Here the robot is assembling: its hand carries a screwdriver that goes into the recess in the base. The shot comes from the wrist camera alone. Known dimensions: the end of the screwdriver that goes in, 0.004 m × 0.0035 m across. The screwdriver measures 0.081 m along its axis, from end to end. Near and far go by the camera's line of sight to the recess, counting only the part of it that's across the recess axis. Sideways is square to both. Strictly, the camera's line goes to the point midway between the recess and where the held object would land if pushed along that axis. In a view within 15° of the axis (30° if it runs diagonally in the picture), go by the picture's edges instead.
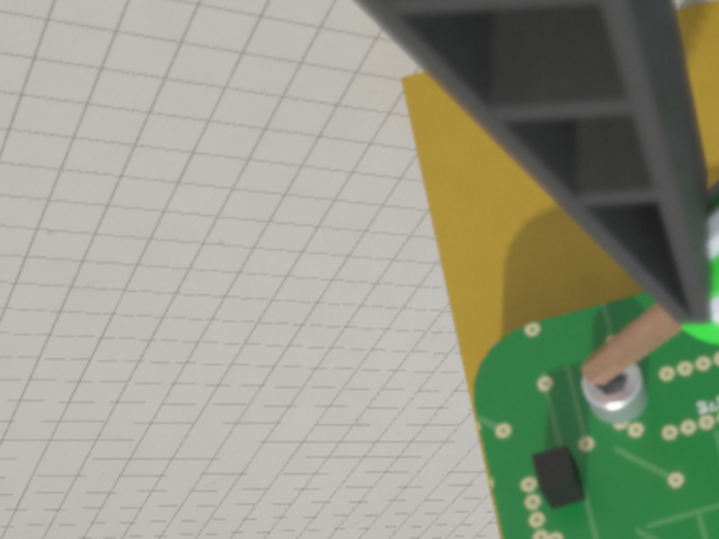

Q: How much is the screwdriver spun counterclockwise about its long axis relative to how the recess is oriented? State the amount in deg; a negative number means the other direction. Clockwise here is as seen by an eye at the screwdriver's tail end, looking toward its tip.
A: -12.8
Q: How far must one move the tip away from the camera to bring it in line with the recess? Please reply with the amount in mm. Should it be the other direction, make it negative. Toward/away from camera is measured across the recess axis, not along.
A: -1.0
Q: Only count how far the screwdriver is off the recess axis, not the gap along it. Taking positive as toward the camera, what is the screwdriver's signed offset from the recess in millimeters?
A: -1.0 mm
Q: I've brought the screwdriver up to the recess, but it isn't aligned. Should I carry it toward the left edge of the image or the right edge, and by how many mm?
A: The right edge, 1.4 mm
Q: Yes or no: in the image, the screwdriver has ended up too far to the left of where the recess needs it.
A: Yes
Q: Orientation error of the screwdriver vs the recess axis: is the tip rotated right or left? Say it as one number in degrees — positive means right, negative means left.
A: -23.8
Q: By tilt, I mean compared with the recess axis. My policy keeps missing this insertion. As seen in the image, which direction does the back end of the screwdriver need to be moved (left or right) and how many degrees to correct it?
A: Left, 23.8 degrees
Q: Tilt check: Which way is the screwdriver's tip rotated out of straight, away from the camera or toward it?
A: The tip is rotated 19.5° away from the camera.
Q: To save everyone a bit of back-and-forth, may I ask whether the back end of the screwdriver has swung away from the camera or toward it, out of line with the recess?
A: Toward
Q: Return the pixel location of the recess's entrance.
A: (611, 380)
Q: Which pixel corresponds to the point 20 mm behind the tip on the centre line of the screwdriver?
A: (653, 328)
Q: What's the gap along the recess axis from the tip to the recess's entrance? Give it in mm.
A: 2.1 mm
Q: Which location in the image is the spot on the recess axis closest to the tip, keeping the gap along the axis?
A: (608, 373)
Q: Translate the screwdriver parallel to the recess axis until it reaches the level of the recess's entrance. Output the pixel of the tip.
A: (598, 377)
